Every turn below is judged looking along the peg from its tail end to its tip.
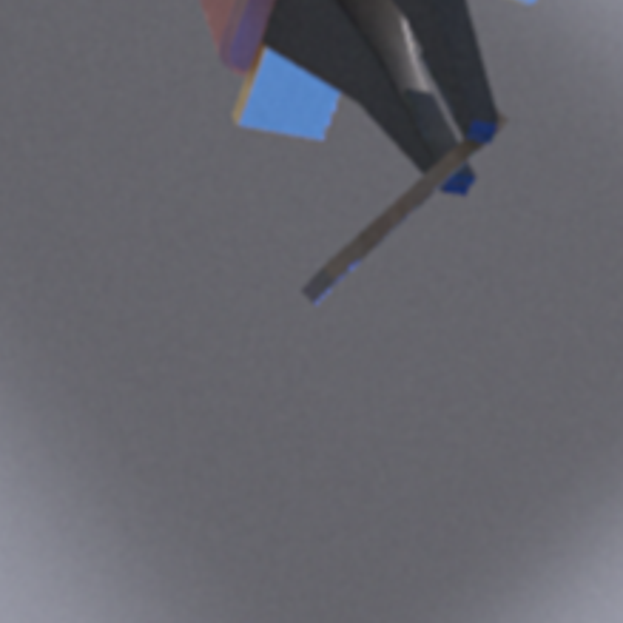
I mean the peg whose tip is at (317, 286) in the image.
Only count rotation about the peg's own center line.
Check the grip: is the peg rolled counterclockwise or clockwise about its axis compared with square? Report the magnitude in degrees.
counterclockwise, 18 deg
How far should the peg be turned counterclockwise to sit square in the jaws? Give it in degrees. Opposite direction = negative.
-18
